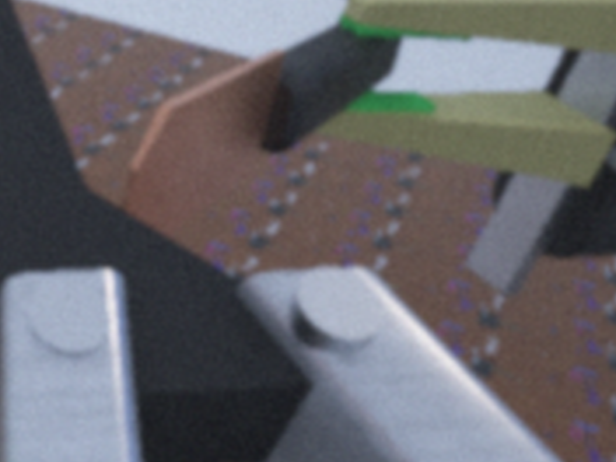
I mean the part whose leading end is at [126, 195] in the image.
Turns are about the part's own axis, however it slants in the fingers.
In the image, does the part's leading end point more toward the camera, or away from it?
toward
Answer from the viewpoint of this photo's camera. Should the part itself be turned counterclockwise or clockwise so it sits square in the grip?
clockwise
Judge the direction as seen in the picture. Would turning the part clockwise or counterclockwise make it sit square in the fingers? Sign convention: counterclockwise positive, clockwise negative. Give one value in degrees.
-9
